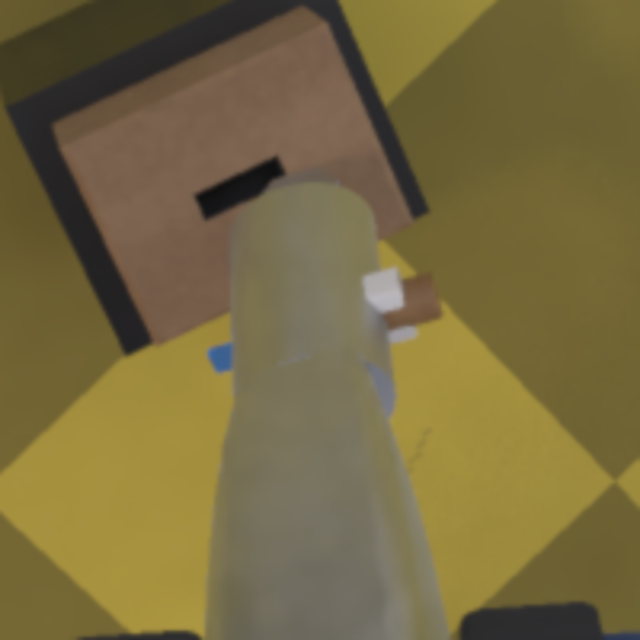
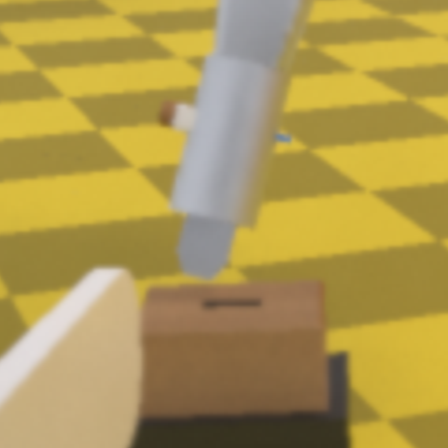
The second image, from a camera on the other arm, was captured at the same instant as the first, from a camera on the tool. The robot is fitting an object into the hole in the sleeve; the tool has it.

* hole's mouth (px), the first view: (241, 188)
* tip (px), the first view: (297, 177)
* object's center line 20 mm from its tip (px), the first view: (315, 415)
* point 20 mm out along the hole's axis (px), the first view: (303, 274)
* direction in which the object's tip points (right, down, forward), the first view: [-0.03, -0.59, 0.80]
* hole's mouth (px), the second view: (231, 303)
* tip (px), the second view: (197, 277)
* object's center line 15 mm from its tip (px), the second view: (238, 113)
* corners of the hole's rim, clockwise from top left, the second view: (203, 301), (261, 299), (260, 305), (202, 307)
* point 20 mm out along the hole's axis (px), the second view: (220, 82)
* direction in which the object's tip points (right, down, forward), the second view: [-0.23, 0.97, -0.06]
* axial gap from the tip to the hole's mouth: 2.5 mm
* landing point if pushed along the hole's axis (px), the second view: (199, 303)
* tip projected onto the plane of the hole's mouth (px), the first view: (289, 168)
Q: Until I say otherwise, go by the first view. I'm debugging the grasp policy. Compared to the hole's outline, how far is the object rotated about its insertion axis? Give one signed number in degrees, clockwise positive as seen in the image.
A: 4°
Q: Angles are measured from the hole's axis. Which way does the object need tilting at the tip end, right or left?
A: Left
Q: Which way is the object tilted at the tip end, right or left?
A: Right
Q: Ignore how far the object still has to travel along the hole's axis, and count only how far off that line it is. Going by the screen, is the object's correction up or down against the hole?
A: The correction is down on the screen.
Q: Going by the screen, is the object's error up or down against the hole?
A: The error is up on the screen.
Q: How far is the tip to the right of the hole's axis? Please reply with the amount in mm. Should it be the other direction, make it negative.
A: 2.7
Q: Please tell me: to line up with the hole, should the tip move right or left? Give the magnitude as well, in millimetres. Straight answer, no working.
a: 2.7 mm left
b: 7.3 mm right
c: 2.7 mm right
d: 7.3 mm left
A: a
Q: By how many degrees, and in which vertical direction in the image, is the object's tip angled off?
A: 23° up
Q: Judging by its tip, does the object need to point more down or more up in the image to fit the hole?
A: down
